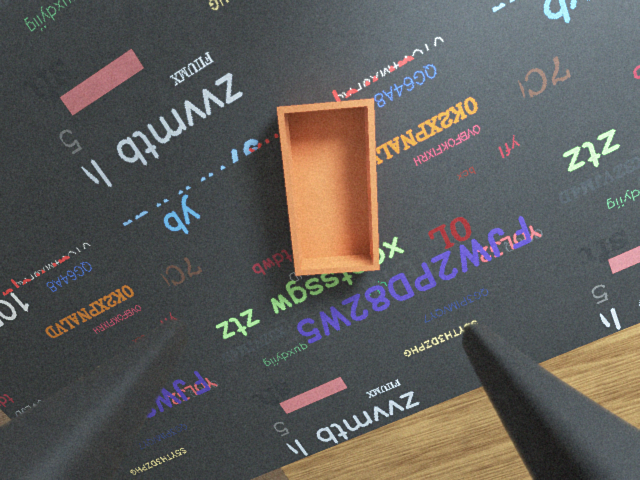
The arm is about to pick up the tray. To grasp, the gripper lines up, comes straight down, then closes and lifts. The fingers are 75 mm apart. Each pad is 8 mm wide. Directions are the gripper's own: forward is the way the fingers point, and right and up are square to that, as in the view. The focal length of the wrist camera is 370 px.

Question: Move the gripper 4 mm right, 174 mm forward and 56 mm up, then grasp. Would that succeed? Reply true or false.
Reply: true

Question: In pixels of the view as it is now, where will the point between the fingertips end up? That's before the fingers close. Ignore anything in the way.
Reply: [332, 114]

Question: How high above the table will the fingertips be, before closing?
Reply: 11 mm

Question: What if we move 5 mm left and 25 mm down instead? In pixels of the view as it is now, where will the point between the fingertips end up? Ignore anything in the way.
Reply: [306, 407]

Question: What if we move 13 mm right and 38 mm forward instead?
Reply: [361, 275]

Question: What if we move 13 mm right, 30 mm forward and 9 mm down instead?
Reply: [361, 309]

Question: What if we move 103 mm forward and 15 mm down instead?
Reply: [325, 251]

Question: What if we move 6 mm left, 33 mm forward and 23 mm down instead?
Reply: [307, 336]

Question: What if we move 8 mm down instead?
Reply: [324, 357]
